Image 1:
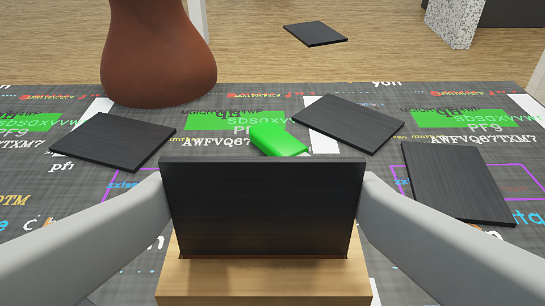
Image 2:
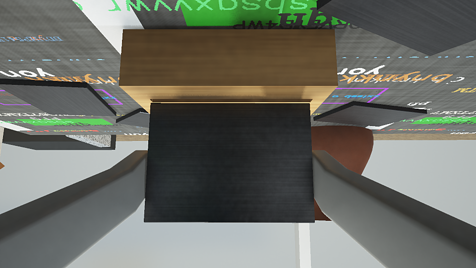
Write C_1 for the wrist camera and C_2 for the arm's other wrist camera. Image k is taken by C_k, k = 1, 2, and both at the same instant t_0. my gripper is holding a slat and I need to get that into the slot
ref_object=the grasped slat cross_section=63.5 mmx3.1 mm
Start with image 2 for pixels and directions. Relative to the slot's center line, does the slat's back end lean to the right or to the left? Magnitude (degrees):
0°
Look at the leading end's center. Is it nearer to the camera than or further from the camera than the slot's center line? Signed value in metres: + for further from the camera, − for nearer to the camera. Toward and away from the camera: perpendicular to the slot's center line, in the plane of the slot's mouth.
0.000
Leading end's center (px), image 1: (264, 251)
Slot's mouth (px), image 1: (263, 253)
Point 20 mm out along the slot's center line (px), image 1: (262, 219)
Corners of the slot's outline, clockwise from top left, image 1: (180, 249), (345, 249), (347, 258), (178, 258)
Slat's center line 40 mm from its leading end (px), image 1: (262, 174)
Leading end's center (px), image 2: (230, 103)
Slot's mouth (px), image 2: (231, 100)
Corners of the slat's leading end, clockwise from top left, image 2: (150, 102), (309, 103), (308, 105), (152, 104)
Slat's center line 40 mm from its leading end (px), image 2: (229, 205)
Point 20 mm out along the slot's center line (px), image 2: (231, 149)
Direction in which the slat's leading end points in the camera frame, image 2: [0.00, -0.98, 0.19]
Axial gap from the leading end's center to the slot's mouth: 0.001 m
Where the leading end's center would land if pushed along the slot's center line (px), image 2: (230, 100)
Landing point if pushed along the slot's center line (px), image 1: (264, 254)
